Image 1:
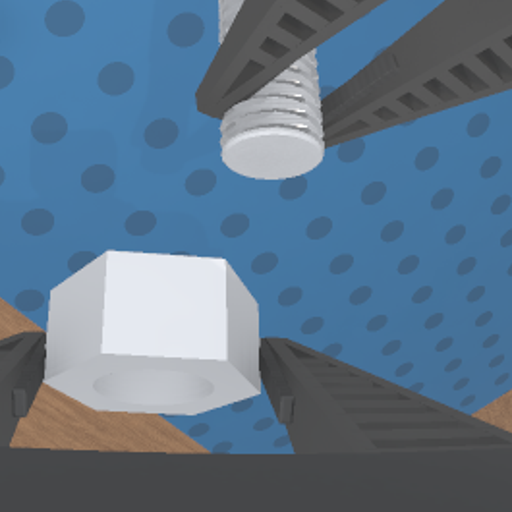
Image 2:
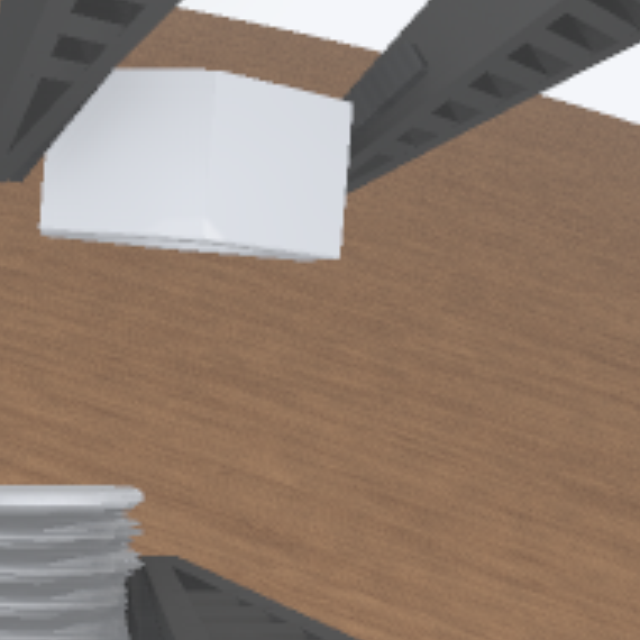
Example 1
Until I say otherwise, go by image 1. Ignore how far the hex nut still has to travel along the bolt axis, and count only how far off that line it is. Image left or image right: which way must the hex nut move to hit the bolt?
Image right

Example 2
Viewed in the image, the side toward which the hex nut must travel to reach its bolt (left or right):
Right

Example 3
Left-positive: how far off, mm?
25 mm

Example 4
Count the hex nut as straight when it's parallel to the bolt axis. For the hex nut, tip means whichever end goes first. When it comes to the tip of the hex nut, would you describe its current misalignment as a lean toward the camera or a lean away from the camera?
Away

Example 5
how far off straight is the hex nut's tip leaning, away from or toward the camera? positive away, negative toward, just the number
+8°

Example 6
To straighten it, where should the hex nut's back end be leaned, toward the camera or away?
It should be leaned away from the camera.

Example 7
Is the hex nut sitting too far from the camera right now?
Yes

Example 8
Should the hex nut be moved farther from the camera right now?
No

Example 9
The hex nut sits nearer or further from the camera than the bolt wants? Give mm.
Further, 1 mm.
